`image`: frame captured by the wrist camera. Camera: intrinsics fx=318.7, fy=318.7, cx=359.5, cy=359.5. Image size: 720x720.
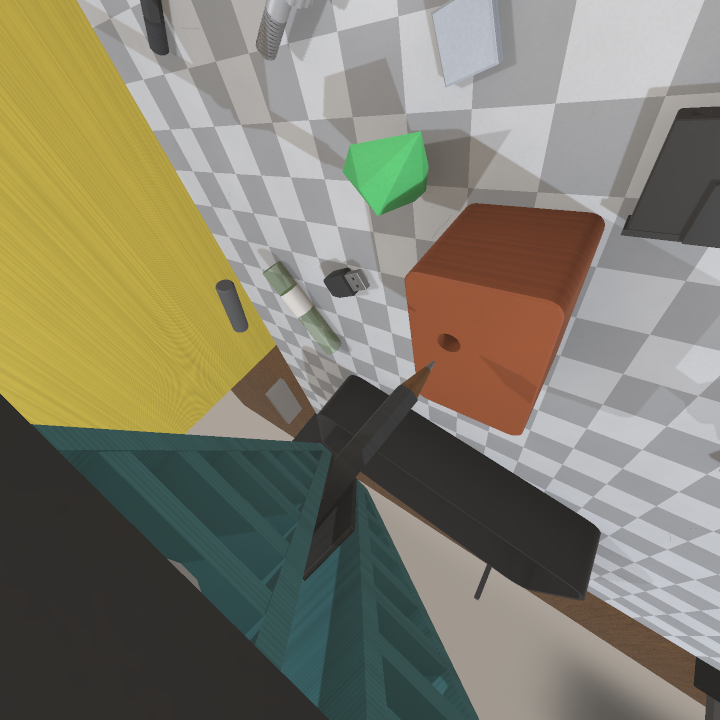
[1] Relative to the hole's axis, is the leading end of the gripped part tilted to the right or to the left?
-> right

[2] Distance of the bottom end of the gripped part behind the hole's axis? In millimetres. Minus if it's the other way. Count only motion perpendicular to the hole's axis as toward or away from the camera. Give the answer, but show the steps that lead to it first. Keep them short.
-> Leading end at (434, 361), hole at (448, 343)
Gap along the axis ≈ 13.8 mm
Pushed straight in, it lands at (451, 335)
Its miss has a component of 8.2 px toward the viewer
Scale that way ≈ 1.74 px/mm
Offset = 8.2 / 1.74 = 4.7 mm
Answer: -4.7

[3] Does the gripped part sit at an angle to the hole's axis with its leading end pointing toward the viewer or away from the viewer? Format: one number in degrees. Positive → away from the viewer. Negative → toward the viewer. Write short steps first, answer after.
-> If it were straight, the gripped part would be seen about 56° from end-on
It's seen about 57° from end-on
Its back end leans 57 - 56 = 1° away from the viewer, so its leading end points toward the viewer
Answer: -1
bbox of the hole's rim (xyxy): [437, 333, 460, 352]
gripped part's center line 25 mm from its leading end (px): (389, 414)
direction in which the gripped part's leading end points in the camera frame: [0.64, -0.65, 0.41]
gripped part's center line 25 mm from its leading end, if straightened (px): (396, 418)
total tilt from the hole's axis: 5 deg
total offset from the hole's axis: 4.8 mm
